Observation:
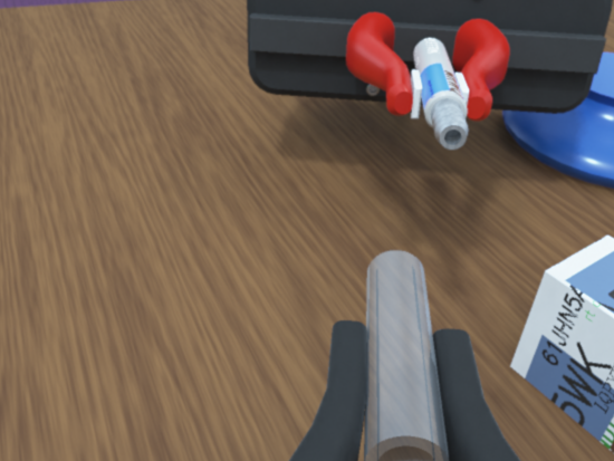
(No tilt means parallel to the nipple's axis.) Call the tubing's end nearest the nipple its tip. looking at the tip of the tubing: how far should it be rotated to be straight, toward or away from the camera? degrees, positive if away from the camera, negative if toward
-2°

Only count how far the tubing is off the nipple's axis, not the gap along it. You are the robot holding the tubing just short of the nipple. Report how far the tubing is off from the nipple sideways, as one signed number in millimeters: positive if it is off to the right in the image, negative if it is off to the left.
-16.7 mm

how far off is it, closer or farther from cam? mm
farther, 18.0 mm

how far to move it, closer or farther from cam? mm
closer, 18.0 mm
